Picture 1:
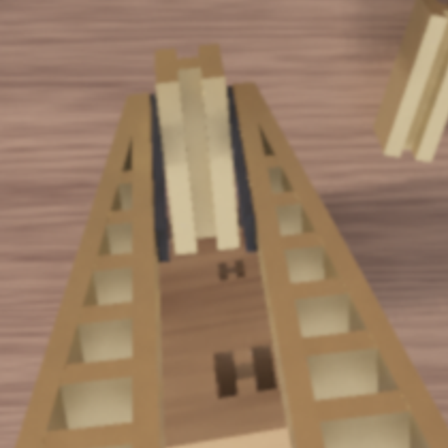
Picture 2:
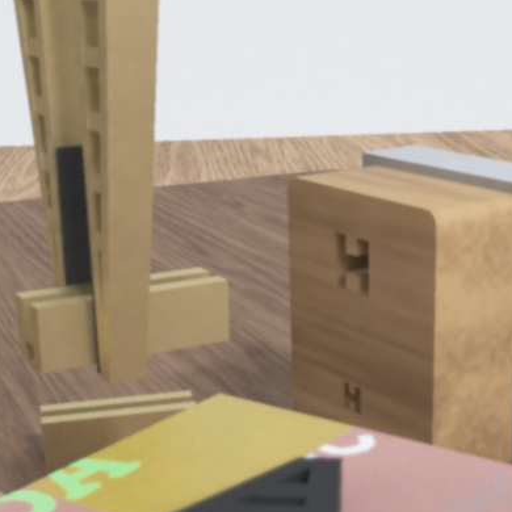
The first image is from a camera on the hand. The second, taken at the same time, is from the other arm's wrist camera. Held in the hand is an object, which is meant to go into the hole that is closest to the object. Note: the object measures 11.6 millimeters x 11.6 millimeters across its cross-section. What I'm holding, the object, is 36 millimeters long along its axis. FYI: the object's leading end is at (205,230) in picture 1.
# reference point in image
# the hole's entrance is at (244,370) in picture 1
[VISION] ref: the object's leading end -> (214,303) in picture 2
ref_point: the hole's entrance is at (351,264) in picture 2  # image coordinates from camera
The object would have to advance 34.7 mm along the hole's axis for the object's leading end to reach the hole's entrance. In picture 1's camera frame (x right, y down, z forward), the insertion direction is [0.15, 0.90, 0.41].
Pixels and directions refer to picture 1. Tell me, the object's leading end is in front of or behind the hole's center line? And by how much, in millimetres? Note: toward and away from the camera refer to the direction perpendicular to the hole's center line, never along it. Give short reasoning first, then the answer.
Picture 1: leading end at (205,230), hole at (244,370)
Picture 2: leading end at (214,303), hole at (351,264)
Let g be the gap along the axis, d the offset away from picture 1's camera, and s the offset to the right in picture 1
s ≈ -2.5 mm
In picture 1 it looks 25.4 mm out along the axis: 0.7 g + 0.71 d + 0.01 s = 25.4
In picture 2 it looks 2.2 mm across the axis (down is positive): 0.96 d - 0.26 s = 2.2
Solving: g = 34.7 mm, d = 1.6 mm
So: Behind, 1.6 mm
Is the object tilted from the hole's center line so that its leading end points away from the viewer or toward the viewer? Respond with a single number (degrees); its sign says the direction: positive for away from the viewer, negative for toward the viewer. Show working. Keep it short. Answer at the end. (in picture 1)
Leading end at (205,230)
30 mm back along its center line: (191,94)
If it were straight, that would be at (179,94)
The difference has a component of 1.9 px toward the viewer
At about 2.92 px/mm, that's 1.9 / 2.92 = 0.7 mm
Its tail end leans asin(0.7 / 30) = 1° that way, so its leading end points away from the viewer
So: 1
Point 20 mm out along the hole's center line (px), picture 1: (230,293)
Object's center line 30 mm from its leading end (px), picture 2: (63,327)
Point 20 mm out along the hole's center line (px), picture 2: (271,279)
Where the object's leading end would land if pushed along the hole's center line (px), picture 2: (358,273)
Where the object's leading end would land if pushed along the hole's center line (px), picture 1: (231,367)
